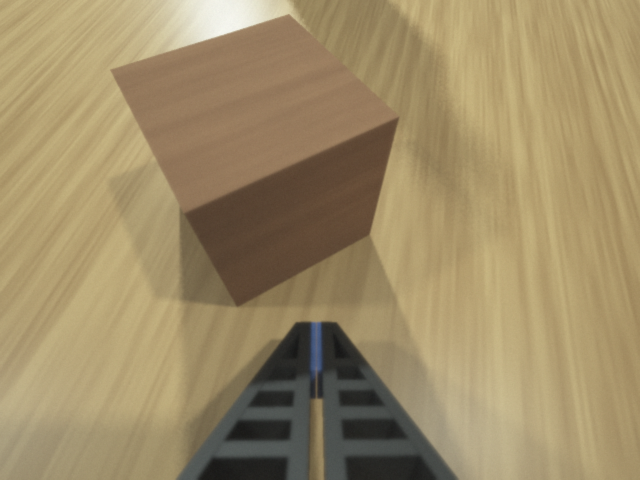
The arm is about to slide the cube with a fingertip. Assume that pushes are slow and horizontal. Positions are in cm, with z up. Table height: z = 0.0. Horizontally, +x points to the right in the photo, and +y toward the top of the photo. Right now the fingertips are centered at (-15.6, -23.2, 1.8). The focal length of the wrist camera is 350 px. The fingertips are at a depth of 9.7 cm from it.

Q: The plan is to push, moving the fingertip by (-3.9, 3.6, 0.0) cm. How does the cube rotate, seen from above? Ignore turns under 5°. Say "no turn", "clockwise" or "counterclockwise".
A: clockwise

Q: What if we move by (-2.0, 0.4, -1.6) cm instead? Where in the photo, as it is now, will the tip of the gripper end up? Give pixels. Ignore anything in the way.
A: (255, 336)

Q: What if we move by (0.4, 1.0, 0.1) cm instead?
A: (331, 297)
